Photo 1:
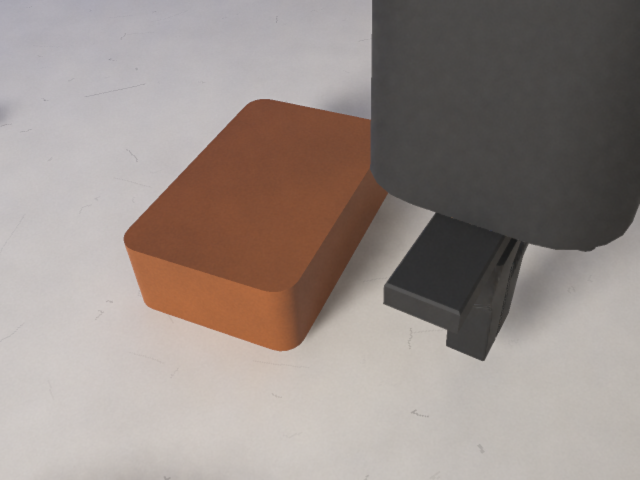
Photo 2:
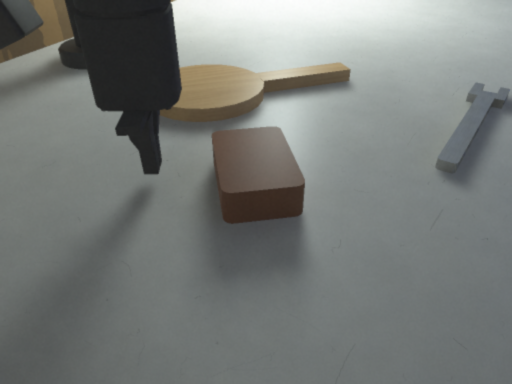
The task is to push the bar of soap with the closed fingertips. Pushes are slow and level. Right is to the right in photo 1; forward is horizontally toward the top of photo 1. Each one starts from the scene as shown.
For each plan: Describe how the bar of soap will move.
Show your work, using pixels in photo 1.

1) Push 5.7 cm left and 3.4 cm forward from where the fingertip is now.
Center of mass: (271, 209)
Path: (477, 328) to (279, 249)
Looking along the push, its line passes 1.3 cm left of the center of mass.
Pushing on the left turns it clockwise.
Answer: It slides, and turns clockwise by about 10° (seen from above).

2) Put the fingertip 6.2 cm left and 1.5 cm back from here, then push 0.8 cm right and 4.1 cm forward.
Center of mass: (271, 209)
Path: (252, 378) to (286, 267)
Looking along the push, its line passes 1.0 cm right of the center of mass.
Pushing on the right turns it counterclockwise.
Answer: It slides, and turns counterclockwise by about 10° (seen from above).

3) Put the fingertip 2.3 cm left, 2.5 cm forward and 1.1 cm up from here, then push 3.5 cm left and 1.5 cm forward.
Center of mass: (271, 209)
Path: (389, 241) to (275, 211)
Looking along the push, its line passes 0.9 cm left of the center of mass.
Pushing on the left turns it clockwise.
Answer: It slides, and turns clockwise by about 10° (seen from above).
